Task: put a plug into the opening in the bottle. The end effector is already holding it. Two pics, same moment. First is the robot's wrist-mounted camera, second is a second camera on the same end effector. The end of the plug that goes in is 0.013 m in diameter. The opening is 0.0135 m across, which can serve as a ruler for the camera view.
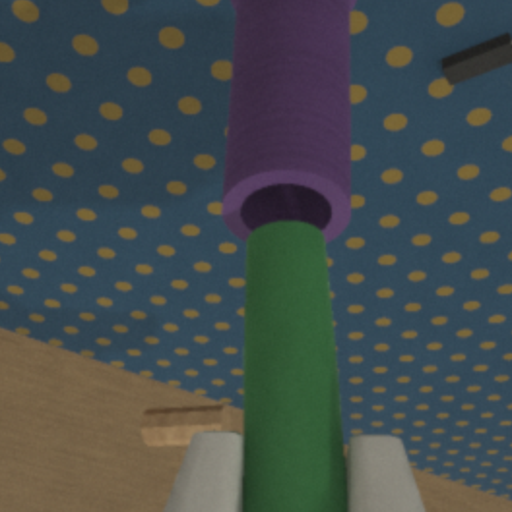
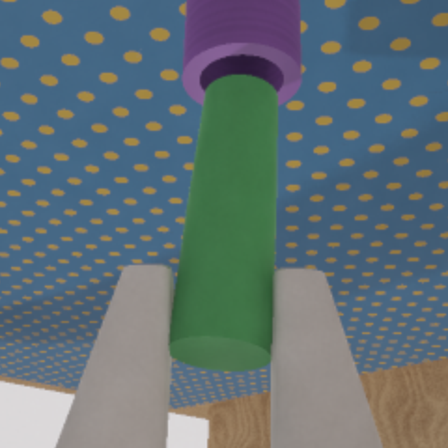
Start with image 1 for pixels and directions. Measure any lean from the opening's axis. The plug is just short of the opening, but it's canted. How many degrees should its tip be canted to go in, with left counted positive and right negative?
-4°
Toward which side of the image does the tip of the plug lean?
Left
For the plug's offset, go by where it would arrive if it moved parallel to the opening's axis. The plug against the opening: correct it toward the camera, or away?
toward the camera
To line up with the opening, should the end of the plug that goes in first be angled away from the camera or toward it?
away
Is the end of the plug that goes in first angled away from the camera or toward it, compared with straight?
toward
